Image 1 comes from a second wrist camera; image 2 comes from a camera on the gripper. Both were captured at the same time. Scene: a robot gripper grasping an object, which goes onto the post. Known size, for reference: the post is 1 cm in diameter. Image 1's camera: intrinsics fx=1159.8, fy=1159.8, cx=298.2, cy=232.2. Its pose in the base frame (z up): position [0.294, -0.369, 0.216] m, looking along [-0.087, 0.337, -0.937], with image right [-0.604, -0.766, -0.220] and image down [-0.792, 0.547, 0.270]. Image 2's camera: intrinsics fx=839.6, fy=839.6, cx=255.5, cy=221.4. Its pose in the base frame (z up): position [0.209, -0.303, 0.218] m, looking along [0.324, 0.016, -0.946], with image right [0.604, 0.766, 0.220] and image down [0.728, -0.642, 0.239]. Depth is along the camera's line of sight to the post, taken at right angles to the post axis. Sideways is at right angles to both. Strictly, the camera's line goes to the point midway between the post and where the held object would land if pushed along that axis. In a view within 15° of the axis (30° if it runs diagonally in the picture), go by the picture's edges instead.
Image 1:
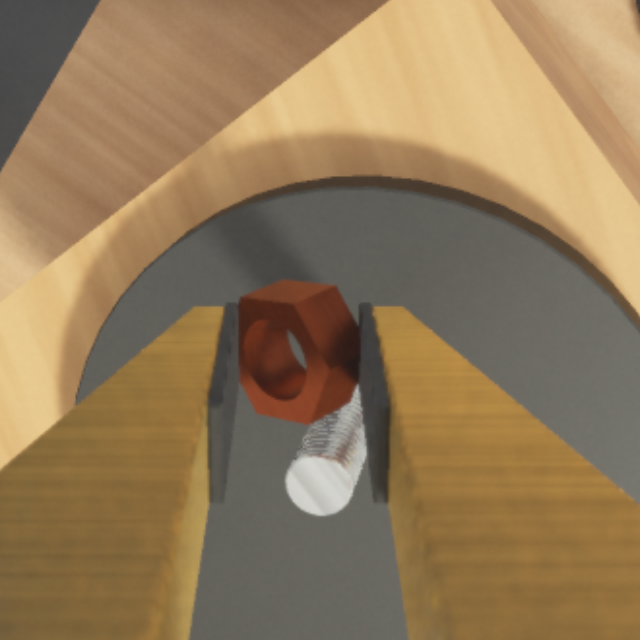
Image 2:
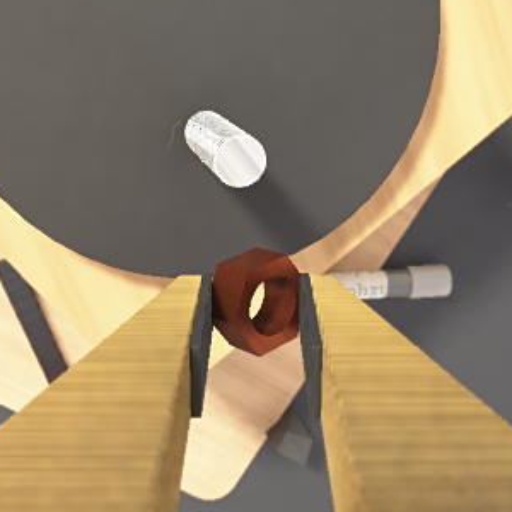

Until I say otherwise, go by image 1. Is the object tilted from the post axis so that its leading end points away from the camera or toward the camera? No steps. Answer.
Toward
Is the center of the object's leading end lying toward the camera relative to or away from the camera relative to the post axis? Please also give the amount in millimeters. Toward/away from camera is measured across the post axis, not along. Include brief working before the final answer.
Image 1: leading end at [317, 339], post at [317, 486]
Image 2: leading end at [242, 295], post at [240, 161]
Let g be the gap along the axis, d the offset away from image 1's camera, and s the offset to the right in image 1
s ≈ -8.8 mm
In image 1 it looks -17.3 mm out along the axis: 0.51 g + 0.86 d + 0.04 s = -17.3
In image 2 it looks 18.5 mm across the axis (down is positive): -0.95 d + 0.31 s = 18.5
Solving: g = 4.4 mm, d = -22.3 mm
Answer: Toward, 22.3 mm
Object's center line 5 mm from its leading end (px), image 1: [292, 351]
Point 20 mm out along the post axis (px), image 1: [285, 561]
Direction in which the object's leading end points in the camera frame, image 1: [0.66, -0.24, 0.71]
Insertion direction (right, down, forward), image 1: [0.22, -0.27, 0.94]
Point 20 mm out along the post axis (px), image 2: [266, 183]
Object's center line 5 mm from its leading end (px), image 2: [260, 301]
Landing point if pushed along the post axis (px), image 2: [237, 288]
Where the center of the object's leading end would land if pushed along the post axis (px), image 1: [324, 328]
